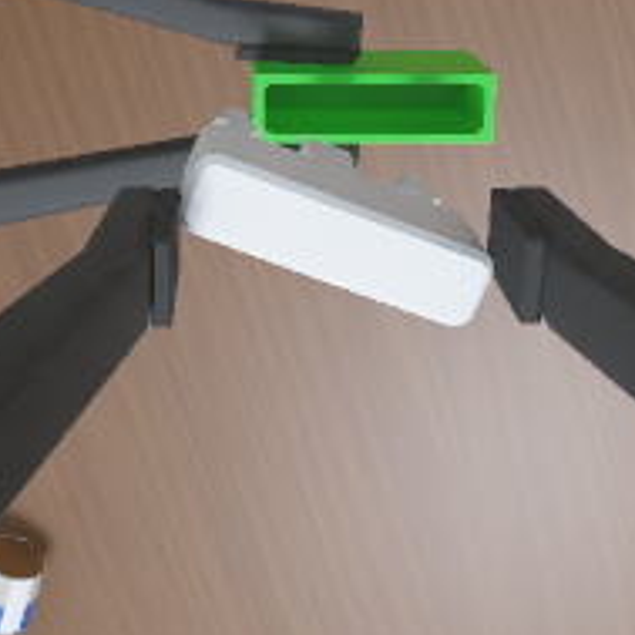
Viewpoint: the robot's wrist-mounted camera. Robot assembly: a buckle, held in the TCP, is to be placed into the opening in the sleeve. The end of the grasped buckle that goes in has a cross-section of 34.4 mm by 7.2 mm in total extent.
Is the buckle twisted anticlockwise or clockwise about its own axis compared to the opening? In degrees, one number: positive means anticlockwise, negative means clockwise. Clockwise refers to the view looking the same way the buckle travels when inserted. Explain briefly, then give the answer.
Across its leading end, its midline runs from x=219, y=127 to x=414, y=200
Matched to the opening, that would run from x=212, y=164 to x=422, y=164
So it's rolled about 21° clockwise
So: -21
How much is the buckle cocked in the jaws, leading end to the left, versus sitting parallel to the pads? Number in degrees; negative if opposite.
0
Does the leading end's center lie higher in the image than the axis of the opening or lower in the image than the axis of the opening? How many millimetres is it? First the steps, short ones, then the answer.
Leading end at x=318, y=164, opening at x=375, y=108
Gap along the axis ≈ 15.1 mm
Pushed straight in, it lands at x=311, y=140
Its miss has a component of 31.4 px toward the bottom of the picture
Scale that way ≈ 6.15 px/mm
Offset = 31.4 / 6.15 = 5.1 mm
So: 5.1 mm lower
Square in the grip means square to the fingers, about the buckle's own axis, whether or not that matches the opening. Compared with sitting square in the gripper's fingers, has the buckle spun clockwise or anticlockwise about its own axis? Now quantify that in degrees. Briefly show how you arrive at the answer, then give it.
Across its leading end, its midline runs from x=219, y=127 to x=414, y=200
Square in the fingers, that would run from x=212, y=164 to x=422, y=164
So it's rolled about 21° clockwise
So: 21° clockwise
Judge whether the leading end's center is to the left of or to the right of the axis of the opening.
left
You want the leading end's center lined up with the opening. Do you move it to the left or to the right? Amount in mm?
10.1 mm right
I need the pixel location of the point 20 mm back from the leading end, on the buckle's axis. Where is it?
x=328, y=205
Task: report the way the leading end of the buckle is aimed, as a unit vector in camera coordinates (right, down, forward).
[0.04, -0.19, 0.98]
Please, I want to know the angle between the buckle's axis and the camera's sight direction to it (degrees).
16
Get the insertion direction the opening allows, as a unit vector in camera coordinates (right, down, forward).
[0.04, -0.19, 0.98]
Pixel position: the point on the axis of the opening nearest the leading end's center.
x=387, y=131
